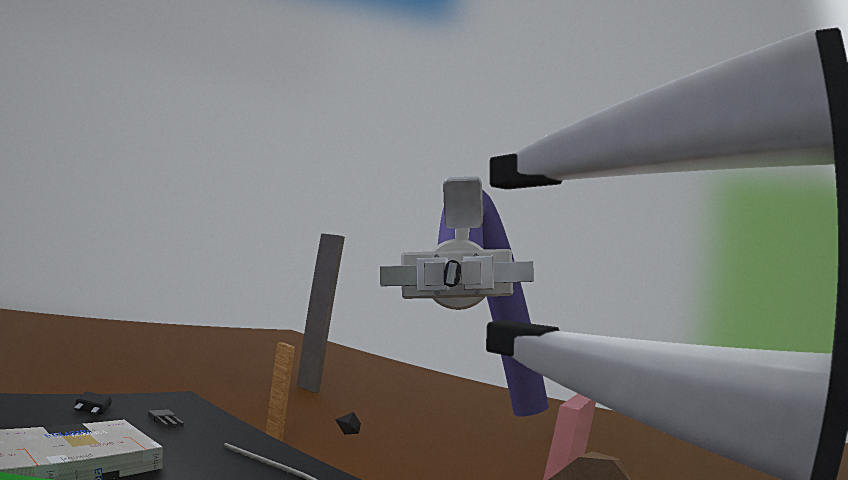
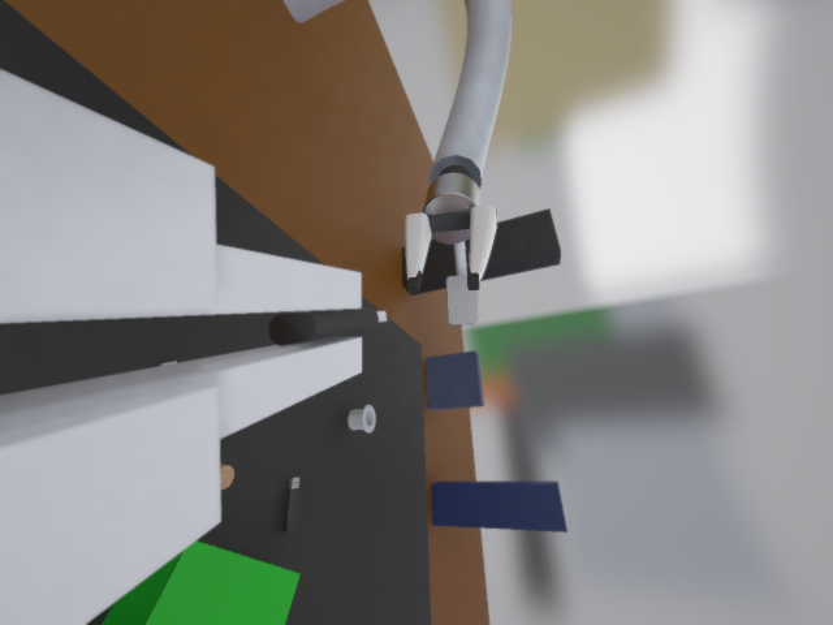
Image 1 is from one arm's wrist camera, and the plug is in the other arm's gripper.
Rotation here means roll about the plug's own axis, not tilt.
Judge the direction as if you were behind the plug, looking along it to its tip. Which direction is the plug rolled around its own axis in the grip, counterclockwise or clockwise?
Counterclockwise
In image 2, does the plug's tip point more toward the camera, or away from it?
Away
